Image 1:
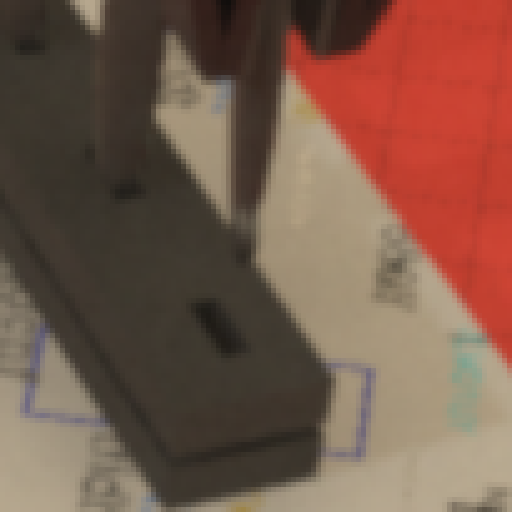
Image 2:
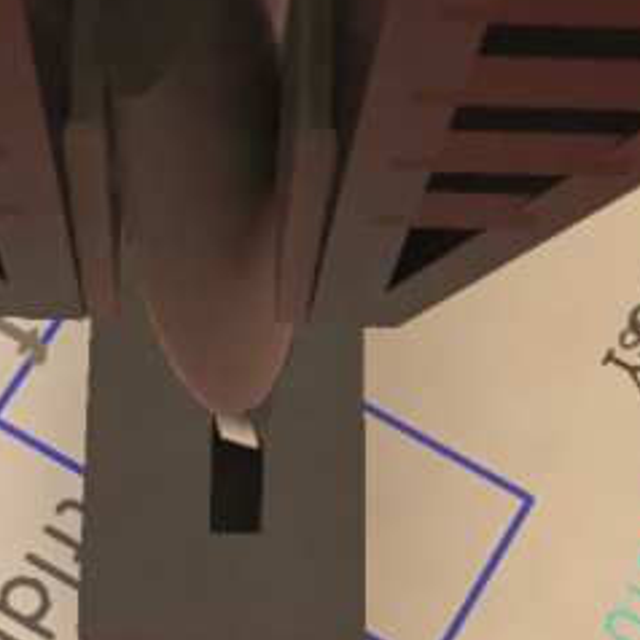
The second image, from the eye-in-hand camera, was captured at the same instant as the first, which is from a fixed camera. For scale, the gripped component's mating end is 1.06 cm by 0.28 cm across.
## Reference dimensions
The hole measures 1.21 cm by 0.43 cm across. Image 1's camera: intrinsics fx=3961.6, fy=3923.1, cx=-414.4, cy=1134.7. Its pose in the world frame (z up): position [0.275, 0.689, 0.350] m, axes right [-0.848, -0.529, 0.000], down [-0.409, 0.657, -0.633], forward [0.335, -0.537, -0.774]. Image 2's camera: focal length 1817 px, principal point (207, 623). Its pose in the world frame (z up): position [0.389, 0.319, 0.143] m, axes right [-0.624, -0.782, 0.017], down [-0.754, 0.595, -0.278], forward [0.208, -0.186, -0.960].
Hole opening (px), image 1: (219, 327)
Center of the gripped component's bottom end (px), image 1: (240, 245)
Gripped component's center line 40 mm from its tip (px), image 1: (262, 26)
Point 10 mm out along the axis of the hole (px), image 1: (228, 268)
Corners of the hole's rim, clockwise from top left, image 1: (187, 303), (216, 297), (252, 351), (223, 357)
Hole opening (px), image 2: (237, 463)
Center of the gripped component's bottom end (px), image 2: (267, 389)
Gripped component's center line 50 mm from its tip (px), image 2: (192, 102)
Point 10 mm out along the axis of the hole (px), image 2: (241, 416)
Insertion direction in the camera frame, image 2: [-0.02, 0.28, 0.96]
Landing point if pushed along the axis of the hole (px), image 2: (259, 450)
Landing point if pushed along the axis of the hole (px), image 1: (228, 319)
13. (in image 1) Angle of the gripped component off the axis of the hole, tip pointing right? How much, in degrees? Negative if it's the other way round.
2.2
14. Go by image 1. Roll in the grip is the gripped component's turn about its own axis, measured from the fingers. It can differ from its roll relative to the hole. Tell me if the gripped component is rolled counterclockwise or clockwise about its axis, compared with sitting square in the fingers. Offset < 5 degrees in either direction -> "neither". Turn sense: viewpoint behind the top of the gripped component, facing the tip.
Clockwise
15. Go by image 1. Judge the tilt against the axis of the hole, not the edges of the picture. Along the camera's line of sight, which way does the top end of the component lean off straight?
Toward the camera
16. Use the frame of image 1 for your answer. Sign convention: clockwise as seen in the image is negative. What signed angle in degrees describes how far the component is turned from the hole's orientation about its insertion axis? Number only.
-18.1
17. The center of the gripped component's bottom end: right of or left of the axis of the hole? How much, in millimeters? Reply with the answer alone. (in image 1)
Right, 1.0 mm
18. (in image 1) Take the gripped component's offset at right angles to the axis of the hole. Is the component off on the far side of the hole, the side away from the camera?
Yes
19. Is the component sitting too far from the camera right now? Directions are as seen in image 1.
Yes
